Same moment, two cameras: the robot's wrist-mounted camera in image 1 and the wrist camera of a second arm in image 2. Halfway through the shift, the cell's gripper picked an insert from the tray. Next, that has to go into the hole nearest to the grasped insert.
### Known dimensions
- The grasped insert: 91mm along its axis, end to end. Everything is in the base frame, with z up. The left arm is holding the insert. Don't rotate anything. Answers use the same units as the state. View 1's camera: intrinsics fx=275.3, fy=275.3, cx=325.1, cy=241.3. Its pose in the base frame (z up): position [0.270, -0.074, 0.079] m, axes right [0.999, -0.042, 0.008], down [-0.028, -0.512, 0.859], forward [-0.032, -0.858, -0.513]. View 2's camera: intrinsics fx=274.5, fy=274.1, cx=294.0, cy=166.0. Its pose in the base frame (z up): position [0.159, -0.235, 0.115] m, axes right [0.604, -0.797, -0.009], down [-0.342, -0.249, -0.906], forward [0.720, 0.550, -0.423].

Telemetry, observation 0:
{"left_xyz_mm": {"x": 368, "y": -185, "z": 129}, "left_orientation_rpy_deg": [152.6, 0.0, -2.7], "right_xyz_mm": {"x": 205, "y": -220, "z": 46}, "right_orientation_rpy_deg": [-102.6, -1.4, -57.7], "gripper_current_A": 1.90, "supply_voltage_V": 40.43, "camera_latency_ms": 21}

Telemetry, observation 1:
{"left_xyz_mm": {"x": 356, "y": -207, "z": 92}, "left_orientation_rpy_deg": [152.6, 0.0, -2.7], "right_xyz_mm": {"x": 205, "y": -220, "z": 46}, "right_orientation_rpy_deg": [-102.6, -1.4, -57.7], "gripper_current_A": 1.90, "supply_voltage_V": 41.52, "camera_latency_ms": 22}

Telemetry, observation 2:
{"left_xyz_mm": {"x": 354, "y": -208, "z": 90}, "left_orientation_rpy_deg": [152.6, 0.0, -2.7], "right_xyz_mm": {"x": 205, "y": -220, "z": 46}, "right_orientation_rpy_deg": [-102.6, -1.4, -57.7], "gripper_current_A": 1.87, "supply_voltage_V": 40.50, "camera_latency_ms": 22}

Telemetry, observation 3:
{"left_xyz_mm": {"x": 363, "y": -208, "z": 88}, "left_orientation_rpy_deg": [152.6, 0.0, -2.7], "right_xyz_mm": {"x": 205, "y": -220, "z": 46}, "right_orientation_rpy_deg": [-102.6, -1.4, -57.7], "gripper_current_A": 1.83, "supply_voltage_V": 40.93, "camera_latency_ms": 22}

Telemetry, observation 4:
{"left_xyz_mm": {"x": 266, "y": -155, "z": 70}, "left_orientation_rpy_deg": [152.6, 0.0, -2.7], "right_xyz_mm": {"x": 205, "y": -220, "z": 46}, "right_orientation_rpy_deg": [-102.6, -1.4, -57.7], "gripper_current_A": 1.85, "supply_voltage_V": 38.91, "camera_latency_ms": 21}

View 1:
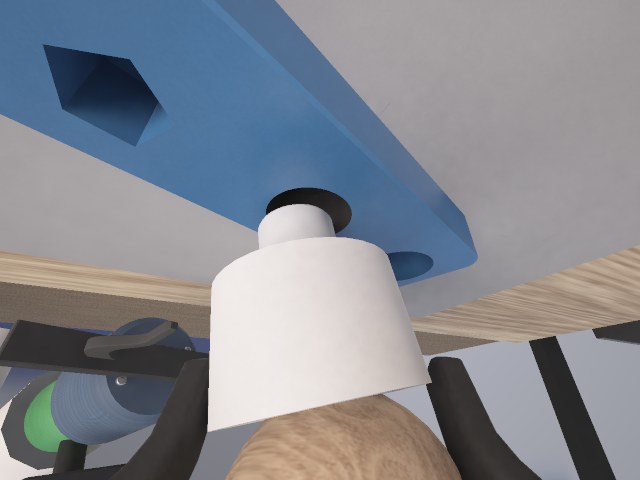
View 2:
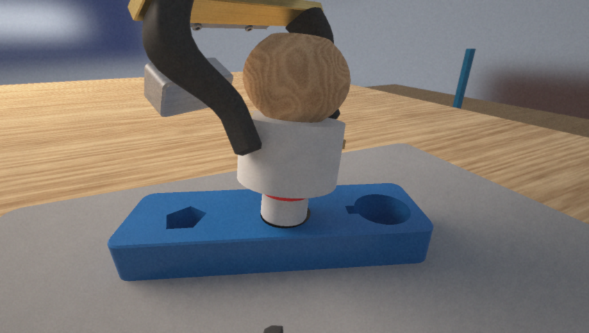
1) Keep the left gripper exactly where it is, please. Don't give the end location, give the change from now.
{"x": 0, "y": 0, "z": 0}
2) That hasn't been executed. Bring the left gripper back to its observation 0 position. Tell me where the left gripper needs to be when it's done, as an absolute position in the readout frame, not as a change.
{"x": 368, "y": -185, "z": 129}
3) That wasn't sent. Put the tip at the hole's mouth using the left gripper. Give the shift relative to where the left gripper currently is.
{"x": 5, "y": 3, "z": -2}
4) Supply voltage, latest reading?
38.91 V
